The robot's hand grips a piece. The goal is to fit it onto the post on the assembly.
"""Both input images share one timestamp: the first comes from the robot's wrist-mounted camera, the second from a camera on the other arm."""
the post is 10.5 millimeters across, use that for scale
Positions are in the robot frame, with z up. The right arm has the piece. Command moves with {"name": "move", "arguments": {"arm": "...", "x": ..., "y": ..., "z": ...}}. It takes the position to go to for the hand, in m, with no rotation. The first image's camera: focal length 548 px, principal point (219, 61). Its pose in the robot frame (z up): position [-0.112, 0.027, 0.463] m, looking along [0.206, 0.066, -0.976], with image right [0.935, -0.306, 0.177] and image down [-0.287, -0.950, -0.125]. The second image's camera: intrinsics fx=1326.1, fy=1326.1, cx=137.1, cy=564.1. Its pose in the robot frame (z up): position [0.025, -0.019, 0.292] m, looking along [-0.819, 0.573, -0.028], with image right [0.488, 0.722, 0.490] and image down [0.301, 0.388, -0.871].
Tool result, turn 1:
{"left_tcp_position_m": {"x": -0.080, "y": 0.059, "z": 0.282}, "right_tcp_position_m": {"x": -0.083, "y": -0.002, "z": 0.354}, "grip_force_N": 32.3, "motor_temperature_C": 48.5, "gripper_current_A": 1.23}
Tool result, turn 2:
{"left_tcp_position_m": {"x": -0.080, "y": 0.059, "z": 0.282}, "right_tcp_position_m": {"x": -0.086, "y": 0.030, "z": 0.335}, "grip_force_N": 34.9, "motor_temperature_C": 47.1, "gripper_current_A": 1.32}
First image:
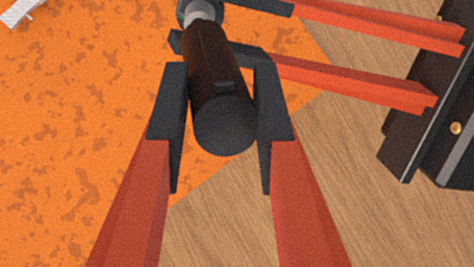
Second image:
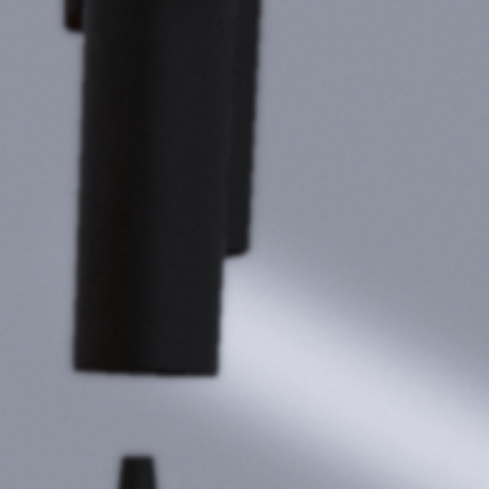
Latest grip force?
34.9 N
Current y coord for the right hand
0.030 m
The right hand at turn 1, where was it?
{"x": -0.083, "y": -0.002, "z": 0.354}
